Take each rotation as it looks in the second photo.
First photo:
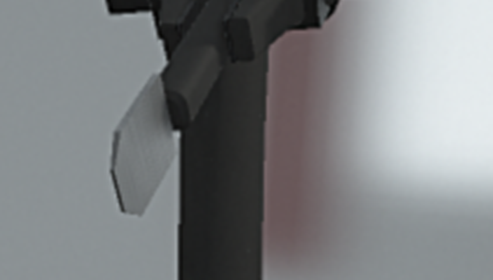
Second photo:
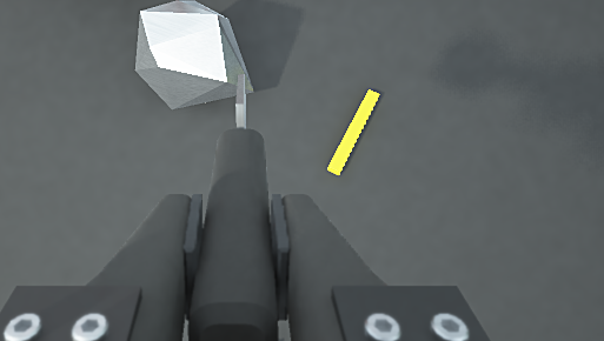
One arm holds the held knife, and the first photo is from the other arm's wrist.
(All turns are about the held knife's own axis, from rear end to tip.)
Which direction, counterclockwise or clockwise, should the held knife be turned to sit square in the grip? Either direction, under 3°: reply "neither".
neither
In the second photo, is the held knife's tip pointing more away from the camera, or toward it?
away
